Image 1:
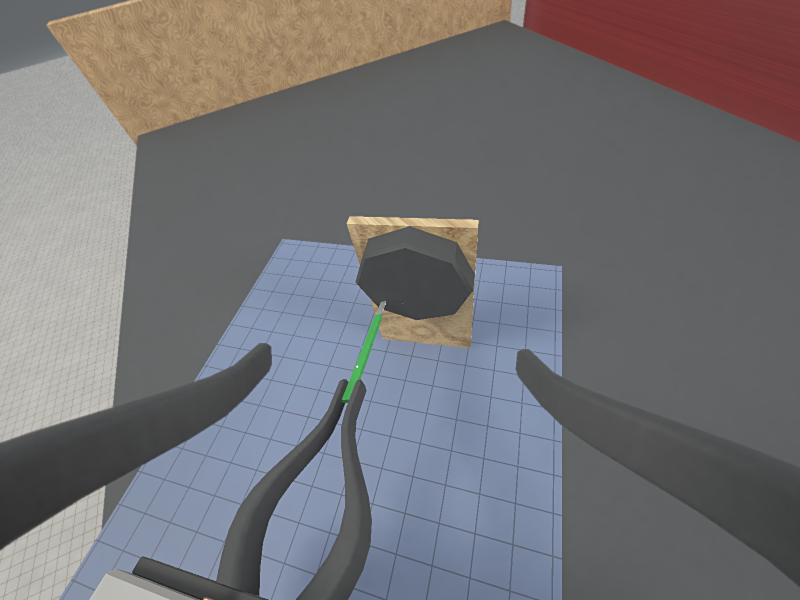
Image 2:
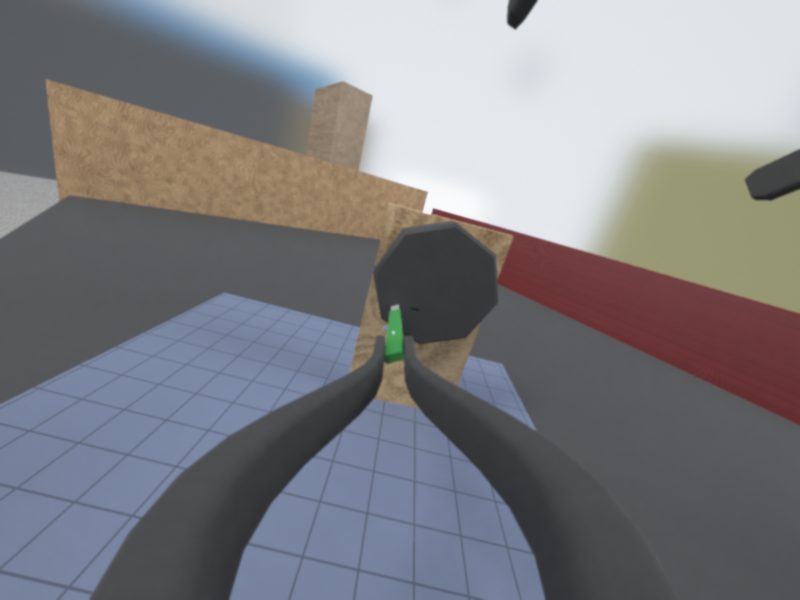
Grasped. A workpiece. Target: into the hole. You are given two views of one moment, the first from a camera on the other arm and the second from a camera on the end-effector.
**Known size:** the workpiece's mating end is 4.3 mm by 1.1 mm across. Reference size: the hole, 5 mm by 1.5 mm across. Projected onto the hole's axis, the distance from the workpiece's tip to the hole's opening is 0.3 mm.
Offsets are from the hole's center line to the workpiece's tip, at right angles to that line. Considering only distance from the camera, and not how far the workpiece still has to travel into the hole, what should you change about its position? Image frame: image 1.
Move it closer to the camera

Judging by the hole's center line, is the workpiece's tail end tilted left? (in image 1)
yes

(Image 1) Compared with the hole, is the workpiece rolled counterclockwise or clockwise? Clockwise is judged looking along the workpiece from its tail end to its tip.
counterclockwise

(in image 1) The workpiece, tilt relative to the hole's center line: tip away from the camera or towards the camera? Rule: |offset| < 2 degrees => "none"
away

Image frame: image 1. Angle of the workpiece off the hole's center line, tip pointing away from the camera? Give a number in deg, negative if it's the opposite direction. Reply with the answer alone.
6.4
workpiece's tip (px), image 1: [383, 301]
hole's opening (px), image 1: [400, 302]
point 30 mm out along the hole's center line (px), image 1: [390, 345]
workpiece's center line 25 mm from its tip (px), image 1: [372, 333]
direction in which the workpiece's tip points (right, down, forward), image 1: [0.24, -0.71, 0.66]
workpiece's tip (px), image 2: [395, 306]
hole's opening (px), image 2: [415, 309]
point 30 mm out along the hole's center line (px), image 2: [419, 335]
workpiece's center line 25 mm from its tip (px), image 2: [395, 319]
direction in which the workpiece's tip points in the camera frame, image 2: [0.00, -0.20, 0.98]
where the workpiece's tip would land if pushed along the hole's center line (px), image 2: [395, 306]
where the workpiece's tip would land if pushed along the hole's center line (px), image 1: [384, 301]

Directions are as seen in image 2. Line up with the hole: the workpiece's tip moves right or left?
right

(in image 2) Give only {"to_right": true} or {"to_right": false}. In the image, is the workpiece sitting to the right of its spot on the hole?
{"to_right": false}
